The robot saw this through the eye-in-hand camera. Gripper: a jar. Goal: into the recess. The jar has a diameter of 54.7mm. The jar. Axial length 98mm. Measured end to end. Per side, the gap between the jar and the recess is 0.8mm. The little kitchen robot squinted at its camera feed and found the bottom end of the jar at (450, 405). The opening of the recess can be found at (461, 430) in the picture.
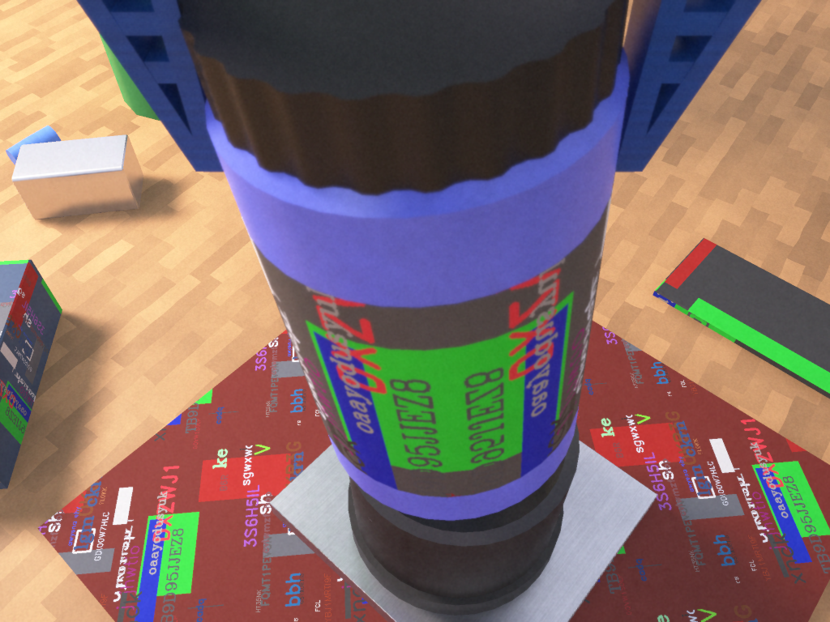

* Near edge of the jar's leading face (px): (441, 514)
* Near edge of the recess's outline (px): (453, 531)
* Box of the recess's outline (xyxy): [357, 346, 566, 532]
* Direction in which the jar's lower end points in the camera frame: [0.09, 0.62, 0.78]
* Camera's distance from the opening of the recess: 19.5 cm
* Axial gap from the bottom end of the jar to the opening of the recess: 33 mm
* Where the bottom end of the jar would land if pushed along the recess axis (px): (446, 472)
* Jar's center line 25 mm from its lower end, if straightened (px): (455, 337)
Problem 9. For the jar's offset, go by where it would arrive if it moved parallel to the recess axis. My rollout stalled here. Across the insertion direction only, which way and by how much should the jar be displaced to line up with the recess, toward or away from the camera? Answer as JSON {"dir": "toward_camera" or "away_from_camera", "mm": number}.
{"dir": "away_from_camera", "mm": 13}
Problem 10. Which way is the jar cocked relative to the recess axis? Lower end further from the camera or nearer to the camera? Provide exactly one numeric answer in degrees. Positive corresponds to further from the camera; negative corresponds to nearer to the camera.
0.9
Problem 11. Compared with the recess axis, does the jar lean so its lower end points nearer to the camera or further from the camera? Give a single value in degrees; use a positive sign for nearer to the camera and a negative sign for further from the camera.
-0.9
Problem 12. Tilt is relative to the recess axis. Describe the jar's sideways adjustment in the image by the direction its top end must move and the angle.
Right, 5.3°
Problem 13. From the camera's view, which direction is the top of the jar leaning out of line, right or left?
Left
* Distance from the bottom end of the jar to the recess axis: 13 mm
